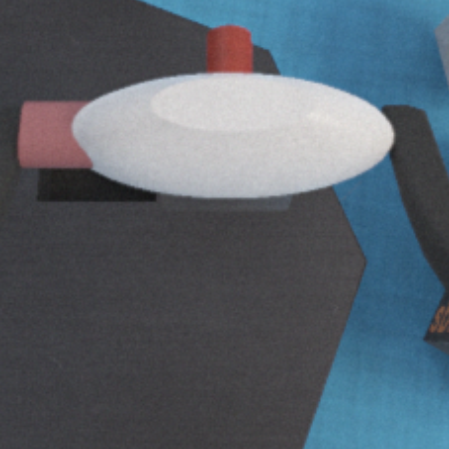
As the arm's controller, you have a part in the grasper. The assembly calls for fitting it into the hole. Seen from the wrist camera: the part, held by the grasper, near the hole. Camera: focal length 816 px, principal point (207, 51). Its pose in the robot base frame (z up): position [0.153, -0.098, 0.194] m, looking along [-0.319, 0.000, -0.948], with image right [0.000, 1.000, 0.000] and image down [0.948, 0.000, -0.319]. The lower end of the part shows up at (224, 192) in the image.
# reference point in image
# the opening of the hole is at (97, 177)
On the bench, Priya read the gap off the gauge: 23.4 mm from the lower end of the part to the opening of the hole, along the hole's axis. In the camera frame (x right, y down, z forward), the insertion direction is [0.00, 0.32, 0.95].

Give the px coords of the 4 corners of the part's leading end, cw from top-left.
(166, 174), (282, 174), (283, 210), (165, 210)
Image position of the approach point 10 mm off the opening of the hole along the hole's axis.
(90, 168)
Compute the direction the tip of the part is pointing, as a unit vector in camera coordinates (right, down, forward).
[-0.01, 0.47, 0.88]
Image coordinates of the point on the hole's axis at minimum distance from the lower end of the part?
(79, 154)
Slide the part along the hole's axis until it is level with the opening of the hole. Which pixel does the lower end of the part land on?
(222, 210)
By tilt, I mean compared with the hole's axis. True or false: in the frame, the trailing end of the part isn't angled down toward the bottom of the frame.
True
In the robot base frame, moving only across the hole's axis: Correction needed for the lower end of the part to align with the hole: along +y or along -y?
-y
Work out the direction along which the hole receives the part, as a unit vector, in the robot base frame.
[0.00, 0.00, -1.00]
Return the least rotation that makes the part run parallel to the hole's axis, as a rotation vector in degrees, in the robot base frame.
[1, 9, 0]
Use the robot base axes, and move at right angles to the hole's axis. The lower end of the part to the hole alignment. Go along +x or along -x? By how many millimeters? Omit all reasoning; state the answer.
6.5 mm -x
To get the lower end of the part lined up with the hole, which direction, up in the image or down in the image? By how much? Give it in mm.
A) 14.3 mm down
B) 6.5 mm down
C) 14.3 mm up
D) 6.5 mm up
D
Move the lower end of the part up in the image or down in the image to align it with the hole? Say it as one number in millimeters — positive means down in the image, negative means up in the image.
-6.5
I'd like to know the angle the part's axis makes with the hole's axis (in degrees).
9
